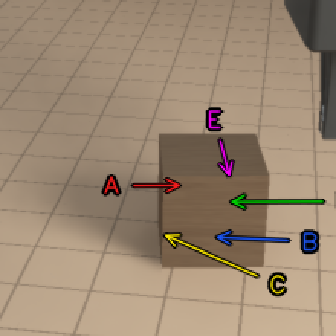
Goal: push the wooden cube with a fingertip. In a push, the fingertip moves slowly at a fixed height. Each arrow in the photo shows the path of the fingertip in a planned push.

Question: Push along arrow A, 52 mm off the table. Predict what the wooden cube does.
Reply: It slides, and turns counterclockwise by about 10° (seen from above).
